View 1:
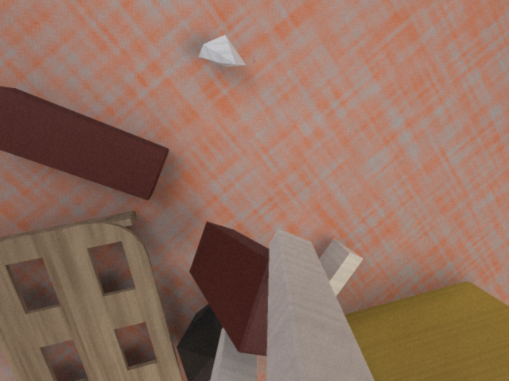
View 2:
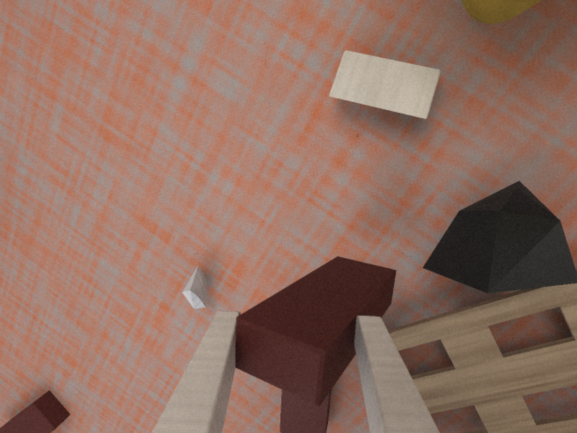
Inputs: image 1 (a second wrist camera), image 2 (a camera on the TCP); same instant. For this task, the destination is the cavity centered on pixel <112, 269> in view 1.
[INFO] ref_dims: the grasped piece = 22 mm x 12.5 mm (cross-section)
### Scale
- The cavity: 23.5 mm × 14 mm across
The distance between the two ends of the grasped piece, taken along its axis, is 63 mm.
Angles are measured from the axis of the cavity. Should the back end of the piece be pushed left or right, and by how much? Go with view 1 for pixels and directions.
Left, 9°
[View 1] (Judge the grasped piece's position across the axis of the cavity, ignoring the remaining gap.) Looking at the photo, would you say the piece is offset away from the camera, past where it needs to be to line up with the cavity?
No
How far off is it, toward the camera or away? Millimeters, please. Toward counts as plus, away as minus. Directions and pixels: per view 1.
+19.8 mm
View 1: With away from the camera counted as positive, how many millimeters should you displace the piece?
19.8 mm
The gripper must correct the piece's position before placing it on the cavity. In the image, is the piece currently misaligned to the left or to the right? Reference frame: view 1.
To the right
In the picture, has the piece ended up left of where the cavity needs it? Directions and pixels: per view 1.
No
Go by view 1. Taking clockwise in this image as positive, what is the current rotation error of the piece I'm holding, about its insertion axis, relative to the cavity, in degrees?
+32°
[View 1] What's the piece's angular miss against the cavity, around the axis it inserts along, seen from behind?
32 degrees clockwise
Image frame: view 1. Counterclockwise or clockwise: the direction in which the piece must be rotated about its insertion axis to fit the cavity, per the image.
counterclockwise
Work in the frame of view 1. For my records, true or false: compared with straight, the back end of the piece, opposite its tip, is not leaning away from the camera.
True
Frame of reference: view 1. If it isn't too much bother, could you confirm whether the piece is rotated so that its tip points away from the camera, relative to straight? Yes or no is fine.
Yes
